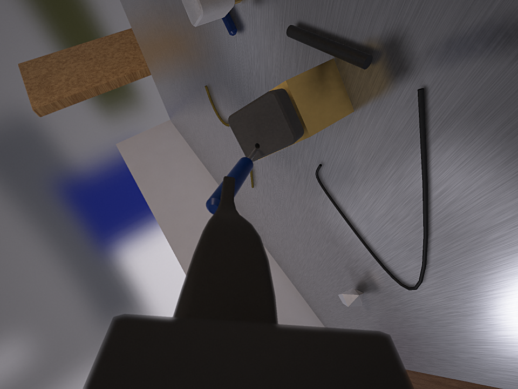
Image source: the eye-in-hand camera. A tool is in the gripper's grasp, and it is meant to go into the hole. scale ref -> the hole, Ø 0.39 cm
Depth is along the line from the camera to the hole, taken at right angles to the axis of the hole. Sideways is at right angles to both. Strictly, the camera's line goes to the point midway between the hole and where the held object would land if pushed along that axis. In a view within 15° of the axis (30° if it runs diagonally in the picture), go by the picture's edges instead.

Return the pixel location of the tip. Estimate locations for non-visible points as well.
[257, 148]

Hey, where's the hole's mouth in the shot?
[257, 145]

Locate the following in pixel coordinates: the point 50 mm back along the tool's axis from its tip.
[233, 182]

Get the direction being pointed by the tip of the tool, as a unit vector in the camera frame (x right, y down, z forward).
[0.24, -0.51, 0.83]

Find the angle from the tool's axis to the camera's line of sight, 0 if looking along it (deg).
25°

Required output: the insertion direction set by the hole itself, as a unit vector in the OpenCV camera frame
[0.42, -0.43, 0.80]

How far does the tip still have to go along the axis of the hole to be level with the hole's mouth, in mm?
0.2 mm

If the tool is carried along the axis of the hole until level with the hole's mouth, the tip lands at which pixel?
[257, 148]

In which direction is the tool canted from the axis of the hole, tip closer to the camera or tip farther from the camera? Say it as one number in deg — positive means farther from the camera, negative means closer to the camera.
7

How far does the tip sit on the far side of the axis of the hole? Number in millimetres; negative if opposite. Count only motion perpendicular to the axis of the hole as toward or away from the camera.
1.1

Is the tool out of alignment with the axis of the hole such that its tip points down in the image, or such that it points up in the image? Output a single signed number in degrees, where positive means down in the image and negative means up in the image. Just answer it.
-9

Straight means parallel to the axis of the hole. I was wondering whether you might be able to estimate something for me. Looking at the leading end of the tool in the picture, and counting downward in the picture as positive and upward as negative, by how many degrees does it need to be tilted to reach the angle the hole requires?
+9°
